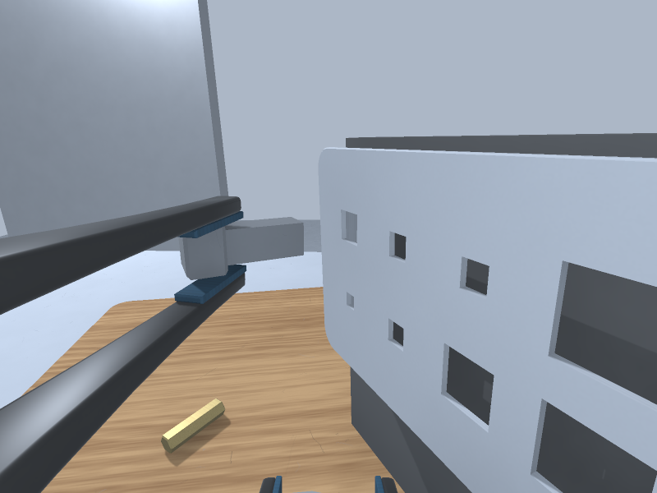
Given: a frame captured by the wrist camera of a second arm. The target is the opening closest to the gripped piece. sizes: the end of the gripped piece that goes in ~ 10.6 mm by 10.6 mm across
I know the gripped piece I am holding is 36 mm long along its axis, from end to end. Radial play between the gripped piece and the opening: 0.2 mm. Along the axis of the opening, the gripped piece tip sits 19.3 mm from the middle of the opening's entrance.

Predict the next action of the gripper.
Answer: Swing the gripped piece's rear end 2 degrees down in the image, pivoting on its tip. Then slide it straight in.

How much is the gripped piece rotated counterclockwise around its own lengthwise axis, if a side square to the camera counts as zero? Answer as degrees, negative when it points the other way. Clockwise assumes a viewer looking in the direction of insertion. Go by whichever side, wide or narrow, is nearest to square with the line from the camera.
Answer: -15

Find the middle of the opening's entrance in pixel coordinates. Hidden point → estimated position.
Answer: (348, 227)

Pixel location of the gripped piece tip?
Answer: (297, 235)

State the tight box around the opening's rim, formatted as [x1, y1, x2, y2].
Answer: [340, 209, 357, 246]

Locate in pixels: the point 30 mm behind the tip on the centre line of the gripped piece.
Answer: (202, 245)

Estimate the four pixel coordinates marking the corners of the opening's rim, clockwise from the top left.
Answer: (340, 209), (356, 214), (357, 246), (341, 239)

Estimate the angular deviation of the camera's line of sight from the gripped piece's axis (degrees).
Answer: 69 degrees

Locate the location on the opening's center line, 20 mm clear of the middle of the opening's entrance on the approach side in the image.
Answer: (295, 235)

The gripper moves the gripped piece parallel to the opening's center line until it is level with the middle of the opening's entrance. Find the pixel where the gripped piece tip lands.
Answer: (348, 227)

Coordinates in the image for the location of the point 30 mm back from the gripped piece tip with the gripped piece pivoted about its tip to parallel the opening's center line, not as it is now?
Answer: (203, 250)

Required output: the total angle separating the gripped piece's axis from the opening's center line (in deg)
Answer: 3 degrees
